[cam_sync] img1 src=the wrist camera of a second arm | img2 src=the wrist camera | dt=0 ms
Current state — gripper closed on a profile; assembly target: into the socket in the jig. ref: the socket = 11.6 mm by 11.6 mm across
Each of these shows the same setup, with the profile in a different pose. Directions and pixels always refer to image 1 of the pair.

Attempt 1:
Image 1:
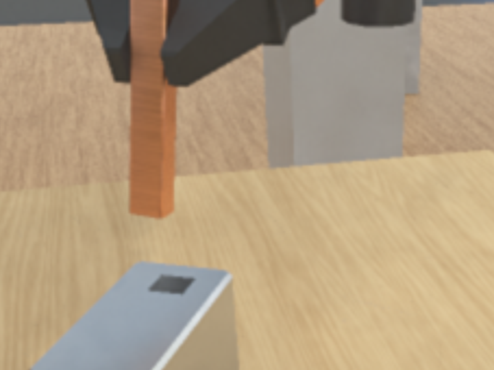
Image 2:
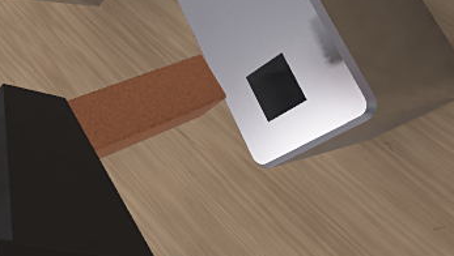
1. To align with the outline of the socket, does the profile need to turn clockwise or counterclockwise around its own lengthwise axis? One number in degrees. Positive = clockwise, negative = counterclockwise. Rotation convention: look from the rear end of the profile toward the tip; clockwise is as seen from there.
1
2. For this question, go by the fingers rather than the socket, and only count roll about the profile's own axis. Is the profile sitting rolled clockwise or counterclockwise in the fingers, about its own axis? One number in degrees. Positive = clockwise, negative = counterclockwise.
0
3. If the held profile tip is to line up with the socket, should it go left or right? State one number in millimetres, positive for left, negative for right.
-3.2
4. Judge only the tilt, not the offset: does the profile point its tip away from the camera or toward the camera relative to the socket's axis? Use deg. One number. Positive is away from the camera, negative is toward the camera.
-5
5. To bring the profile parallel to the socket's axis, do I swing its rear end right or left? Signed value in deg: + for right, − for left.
-8
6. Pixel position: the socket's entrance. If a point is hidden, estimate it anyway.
[171, 284]

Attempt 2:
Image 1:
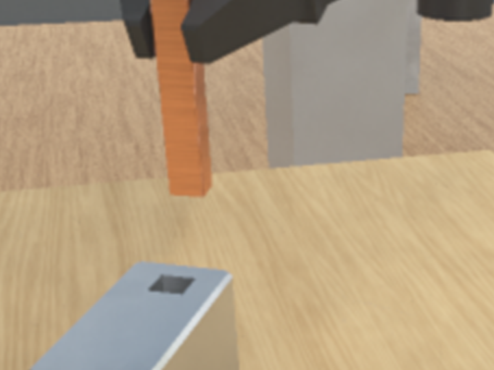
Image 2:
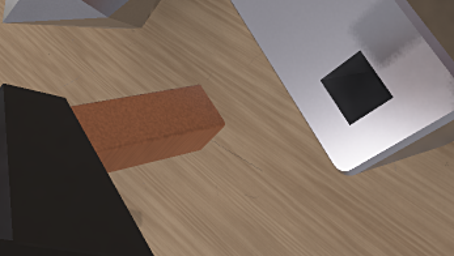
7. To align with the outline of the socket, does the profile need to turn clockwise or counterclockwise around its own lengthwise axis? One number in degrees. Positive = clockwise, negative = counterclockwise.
5
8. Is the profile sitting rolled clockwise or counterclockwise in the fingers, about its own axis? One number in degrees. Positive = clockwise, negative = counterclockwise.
-10
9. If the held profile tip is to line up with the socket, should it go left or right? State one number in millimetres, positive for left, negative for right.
8.7
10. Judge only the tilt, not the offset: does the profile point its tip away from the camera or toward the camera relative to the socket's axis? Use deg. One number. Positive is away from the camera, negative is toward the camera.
0
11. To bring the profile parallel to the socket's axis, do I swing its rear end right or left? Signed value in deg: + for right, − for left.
-1
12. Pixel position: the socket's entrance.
[171, 284]

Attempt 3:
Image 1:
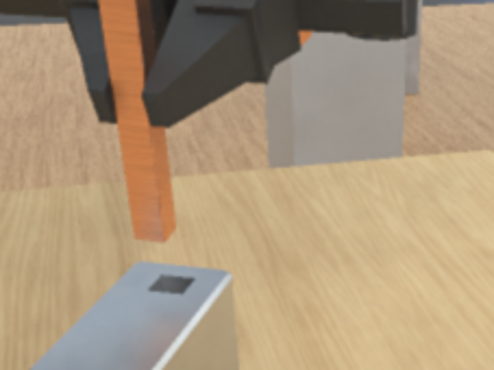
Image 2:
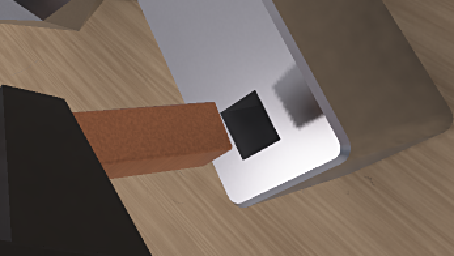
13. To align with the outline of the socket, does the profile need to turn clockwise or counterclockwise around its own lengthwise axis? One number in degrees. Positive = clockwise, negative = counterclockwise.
0
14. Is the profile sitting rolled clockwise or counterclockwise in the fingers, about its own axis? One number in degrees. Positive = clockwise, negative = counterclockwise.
0
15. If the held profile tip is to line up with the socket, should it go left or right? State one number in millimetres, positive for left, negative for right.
-3.0
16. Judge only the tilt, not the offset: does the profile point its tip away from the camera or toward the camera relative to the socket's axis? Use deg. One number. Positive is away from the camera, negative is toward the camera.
6
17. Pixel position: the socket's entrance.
[171, 284]

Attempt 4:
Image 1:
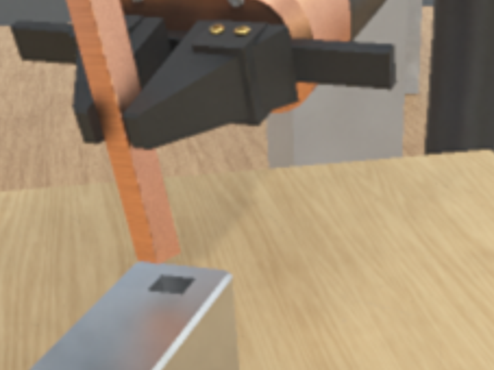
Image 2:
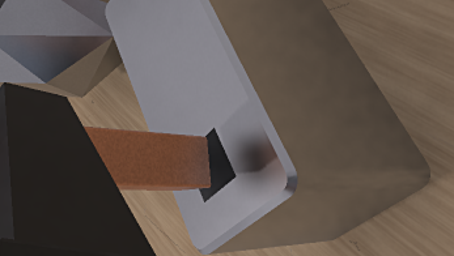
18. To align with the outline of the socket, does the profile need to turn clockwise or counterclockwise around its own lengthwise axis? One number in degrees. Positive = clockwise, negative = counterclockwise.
-23
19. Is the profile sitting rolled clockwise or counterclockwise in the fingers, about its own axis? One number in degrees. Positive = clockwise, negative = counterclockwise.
15
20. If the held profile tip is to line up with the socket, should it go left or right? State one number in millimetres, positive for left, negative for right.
-2.8
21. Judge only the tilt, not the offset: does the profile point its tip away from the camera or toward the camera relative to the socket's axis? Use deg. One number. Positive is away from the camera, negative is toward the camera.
-4
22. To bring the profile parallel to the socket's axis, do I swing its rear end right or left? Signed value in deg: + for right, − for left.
7
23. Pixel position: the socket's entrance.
[171, 284]

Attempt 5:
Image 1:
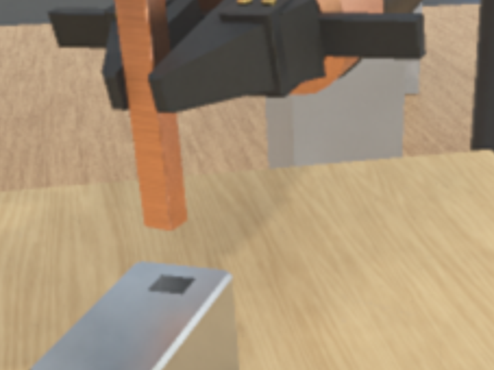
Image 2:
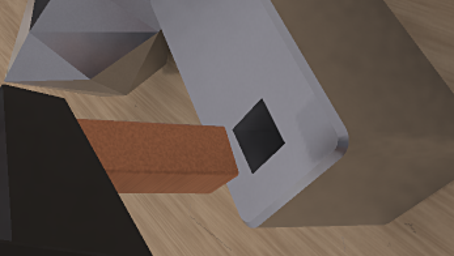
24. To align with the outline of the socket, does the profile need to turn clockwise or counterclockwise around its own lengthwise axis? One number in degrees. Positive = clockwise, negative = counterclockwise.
-9
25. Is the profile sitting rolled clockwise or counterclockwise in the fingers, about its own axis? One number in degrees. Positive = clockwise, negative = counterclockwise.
-2
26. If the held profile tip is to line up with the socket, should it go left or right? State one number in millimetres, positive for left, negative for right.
0.5
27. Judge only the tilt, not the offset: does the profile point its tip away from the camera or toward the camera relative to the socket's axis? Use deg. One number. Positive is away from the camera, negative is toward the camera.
0
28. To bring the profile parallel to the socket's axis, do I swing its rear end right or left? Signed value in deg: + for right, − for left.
0
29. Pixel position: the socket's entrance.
[171, 284]

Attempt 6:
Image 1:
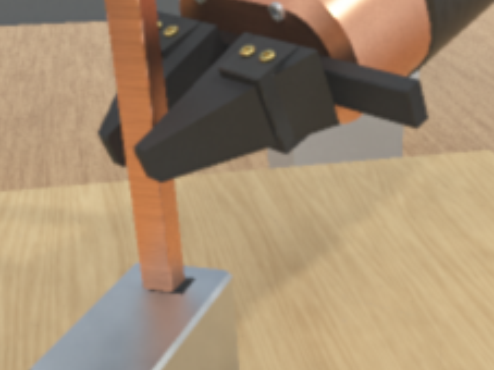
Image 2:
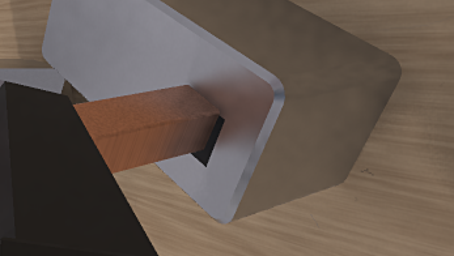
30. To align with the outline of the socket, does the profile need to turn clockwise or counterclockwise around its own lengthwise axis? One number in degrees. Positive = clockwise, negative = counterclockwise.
-2
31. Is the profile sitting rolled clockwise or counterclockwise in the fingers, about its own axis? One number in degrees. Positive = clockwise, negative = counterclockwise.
-29
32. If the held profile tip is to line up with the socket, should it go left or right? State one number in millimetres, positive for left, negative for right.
-2.3
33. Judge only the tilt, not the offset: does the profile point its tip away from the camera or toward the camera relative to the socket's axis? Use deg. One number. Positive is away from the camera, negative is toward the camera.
-1
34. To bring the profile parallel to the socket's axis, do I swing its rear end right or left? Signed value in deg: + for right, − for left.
0
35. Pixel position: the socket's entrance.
[171, 284]
